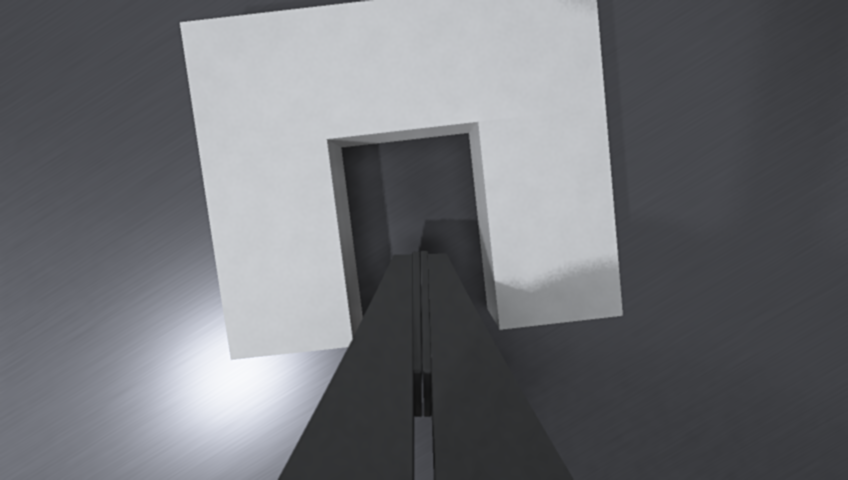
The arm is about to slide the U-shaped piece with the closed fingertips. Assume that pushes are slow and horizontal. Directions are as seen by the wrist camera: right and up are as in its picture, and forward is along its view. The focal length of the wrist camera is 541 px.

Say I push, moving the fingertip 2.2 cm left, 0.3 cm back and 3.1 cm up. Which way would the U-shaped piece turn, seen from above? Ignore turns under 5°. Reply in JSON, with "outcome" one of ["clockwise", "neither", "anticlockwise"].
{"outcome": "clockwise"}
